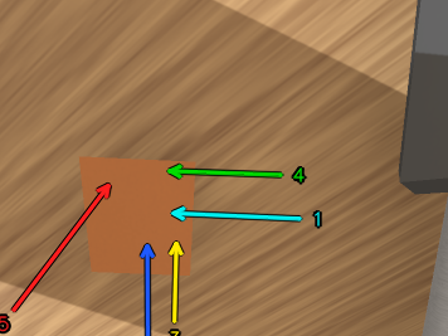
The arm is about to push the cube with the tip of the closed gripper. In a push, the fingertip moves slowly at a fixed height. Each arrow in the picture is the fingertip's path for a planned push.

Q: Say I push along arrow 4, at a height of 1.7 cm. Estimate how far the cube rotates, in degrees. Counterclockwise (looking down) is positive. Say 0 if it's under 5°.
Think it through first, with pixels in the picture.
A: The push goes from [280, 174] to [170, 171].
In the picture, it goes mostly left.
The center of mass is at [145, 215].
The push's line passes above the center of mass.
Pushing left, above the center of mass, turns it counterclockwise.
Answer: 33
